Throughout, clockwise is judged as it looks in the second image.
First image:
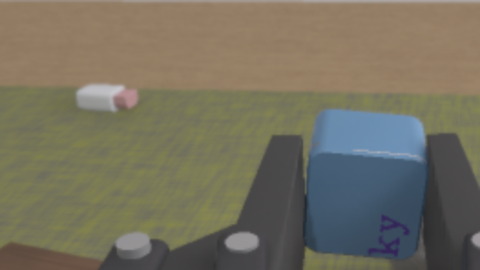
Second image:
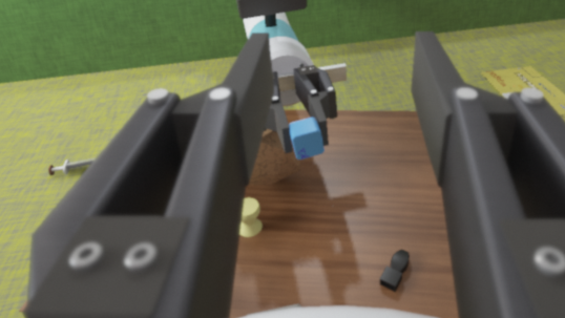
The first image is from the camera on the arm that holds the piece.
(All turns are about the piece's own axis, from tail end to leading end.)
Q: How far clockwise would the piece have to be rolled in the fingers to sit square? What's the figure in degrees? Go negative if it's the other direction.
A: 6

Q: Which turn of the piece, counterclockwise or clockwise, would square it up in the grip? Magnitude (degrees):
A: 6 degrees clockwise
